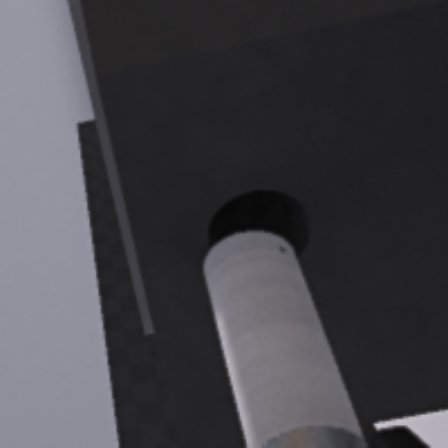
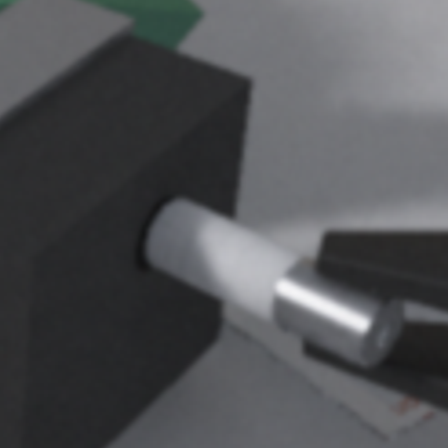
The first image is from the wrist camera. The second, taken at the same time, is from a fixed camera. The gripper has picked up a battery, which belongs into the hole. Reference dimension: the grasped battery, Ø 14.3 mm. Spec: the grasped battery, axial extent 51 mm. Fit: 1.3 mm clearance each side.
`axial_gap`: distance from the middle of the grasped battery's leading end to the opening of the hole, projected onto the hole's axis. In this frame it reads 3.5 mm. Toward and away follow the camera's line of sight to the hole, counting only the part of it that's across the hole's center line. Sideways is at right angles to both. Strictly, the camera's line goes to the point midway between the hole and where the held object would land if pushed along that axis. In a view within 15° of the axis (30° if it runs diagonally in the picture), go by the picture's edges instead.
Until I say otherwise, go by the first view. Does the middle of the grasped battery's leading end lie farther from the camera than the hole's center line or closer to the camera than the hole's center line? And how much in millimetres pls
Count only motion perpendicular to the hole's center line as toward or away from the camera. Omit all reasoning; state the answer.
1 mm farther
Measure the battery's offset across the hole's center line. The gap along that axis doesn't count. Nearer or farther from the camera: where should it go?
nearer
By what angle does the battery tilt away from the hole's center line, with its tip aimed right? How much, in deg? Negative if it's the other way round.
+3.6
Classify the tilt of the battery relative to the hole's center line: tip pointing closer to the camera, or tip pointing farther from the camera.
Closer
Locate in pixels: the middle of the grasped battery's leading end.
(248,262)
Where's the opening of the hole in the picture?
(259,233)
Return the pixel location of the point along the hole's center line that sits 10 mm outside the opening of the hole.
(278,279)
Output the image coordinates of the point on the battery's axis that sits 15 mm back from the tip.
(276,350)
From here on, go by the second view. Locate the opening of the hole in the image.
(157,233)
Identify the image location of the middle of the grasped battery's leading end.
(168,232)
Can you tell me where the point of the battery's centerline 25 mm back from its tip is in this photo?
(271,281)
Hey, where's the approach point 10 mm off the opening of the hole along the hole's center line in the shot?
(200,251)
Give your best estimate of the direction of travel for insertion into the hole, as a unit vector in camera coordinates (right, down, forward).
[-0.81, -0.36, 0.46]
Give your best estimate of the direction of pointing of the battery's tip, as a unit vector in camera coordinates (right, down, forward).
[-0.73, -0.39, 0.57]
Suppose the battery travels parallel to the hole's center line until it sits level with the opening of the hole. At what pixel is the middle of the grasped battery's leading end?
(153,226)
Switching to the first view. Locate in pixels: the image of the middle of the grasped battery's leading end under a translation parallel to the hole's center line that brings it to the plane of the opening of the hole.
(242,247)
